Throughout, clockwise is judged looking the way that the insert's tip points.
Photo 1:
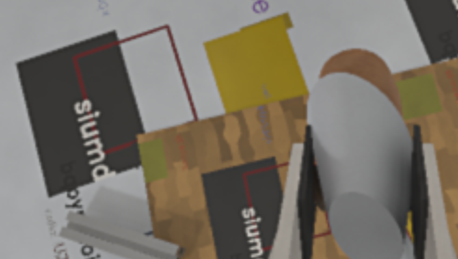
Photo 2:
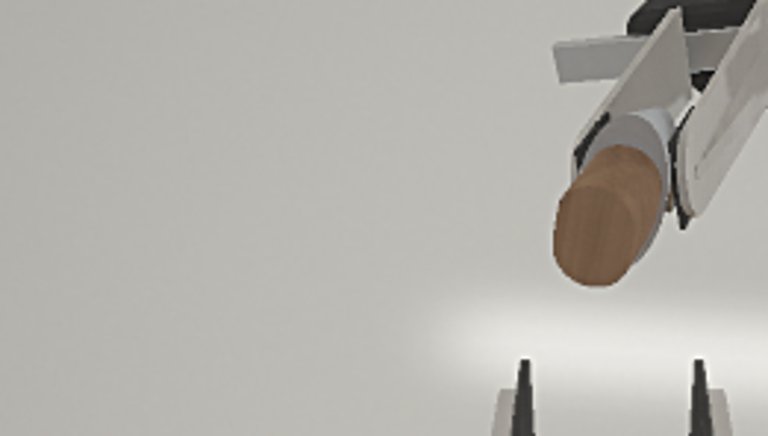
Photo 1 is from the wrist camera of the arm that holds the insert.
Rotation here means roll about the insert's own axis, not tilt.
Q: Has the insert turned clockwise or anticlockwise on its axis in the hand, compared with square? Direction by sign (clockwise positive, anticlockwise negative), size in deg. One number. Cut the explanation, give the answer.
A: -21
